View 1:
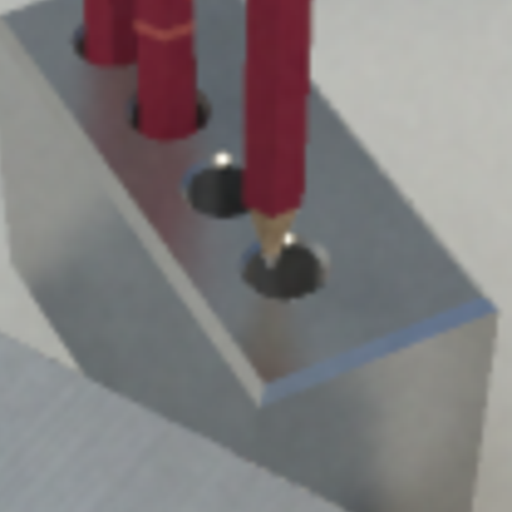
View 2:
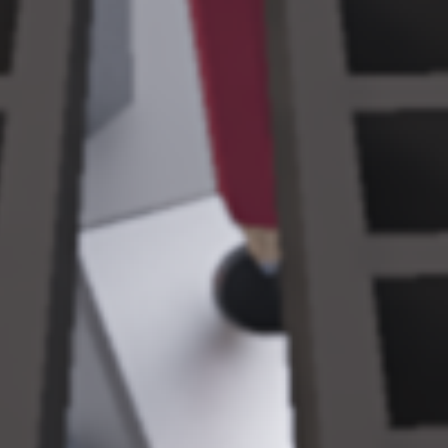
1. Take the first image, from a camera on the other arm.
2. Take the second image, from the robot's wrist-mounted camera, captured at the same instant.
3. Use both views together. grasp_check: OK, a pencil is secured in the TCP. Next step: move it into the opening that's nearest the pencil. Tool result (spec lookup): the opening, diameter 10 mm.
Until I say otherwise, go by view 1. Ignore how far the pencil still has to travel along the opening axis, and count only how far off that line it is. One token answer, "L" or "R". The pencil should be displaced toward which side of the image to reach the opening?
R

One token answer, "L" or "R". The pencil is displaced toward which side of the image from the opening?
L

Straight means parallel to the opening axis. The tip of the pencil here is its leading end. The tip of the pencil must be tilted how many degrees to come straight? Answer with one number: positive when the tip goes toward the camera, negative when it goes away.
+5°

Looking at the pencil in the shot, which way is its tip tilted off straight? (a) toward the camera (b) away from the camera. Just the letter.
b

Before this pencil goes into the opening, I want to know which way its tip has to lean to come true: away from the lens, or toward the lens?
Toward the lens
